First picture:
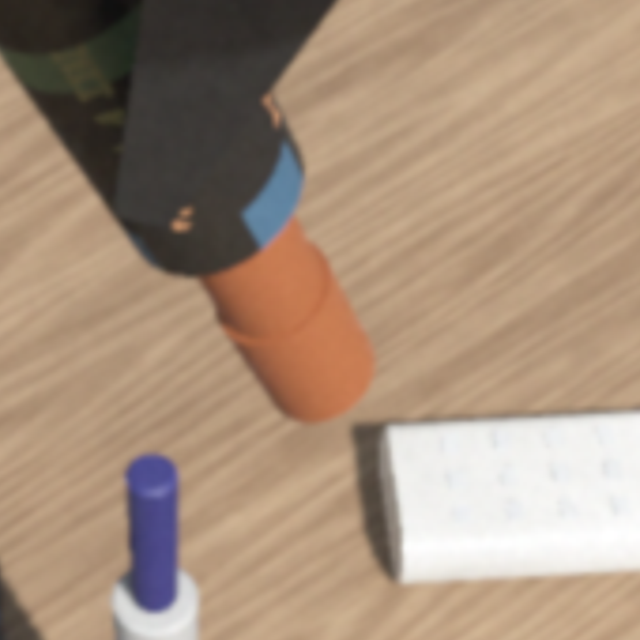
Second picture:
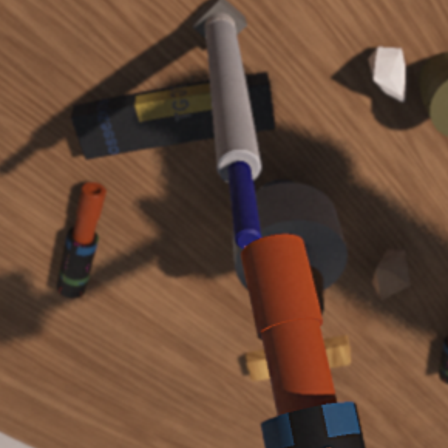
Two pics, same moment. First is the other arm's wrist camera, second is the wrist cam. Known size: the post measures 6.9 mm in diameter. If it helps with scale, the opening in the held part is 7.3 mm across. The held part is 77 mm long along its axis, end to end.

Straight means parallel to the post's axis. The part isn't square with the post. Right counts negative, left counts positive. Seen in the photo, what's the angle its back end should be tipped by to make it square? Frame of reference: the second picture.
4°
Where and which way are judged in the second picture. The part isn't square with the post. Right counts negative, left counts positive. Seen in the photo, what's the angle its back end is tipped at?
-4°
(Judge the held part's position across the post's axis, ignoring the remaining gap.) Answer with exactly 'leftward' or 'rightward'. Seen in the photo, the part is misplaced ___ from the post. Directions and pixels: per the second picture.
rightward
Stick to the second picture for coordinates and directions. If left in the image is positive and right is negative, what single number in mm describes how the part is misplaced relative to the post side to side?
-5.0 mm
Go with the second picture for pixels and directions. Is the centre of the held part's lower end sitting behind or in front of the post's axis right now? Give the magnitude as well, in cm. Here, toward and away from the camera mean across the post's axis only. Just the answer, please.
in front, 1.95 cm
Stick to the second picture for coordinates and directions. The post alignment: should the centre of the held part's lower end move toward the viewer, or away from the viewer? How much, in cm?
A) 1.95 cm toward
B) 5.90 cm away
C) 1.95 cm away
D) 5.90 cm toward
C
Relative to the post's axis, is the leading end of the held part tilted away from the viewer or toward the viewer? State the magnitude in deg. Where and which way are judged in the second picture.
toward, 23°
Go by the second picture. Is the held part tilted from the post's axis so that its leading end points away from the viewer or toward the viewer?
toward
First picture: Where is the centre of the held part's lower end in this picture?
(321, 373)
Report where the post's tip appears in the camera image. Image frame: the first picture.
(151, 472)
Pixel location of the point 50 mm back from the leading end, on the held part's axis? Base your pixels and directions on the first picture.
(149, 85)
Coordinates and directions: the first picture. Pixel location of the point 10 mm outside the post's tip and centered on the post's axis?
(150, 424)
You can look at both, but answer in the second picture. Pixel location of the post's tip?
(248, 241)
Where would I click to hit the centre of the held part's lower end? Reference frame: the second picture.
(271, 247)
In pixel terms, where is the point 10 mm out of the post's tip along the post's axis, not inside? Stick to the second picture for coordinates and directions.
(251, 269)
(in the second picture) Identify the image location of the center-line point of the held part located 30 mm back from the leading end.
(303, 392)
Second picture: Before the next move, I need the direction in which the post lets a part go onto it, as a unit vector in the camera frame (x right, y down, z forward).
[-0.02, -0.72, 0.69]
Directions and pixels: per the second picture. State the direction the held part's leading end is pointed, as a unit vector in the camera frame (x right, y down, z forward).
[-0.16, -0.91, 0.37]
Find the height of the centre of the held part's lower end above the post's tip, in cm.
2.38 cm
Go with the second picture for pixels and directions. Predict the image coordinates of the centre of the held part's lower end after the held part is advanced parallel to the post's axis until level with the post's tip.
(260, 177)
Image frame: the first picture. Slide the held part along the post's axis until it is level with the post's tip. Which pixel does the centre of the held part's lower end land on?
(306, 493)
